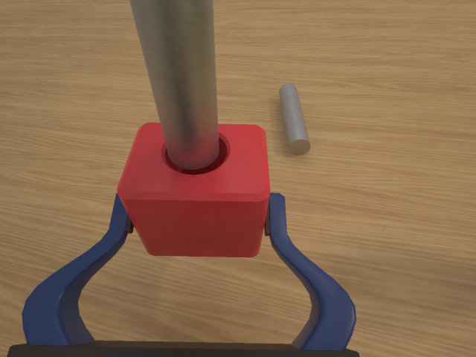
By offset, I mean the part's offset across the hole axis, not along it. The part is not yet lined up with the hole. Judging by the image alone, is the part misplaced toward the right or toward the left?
Toward the left
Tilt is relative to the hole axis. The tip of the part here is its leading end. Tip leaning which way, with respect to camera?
Away from the camera.
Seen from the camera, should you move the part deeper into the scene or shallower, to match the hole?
Deeper
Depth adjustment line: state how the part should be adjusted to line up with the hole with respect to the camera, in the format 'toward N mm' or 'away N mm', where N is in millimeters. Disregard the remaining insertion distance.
away 1.0 mm
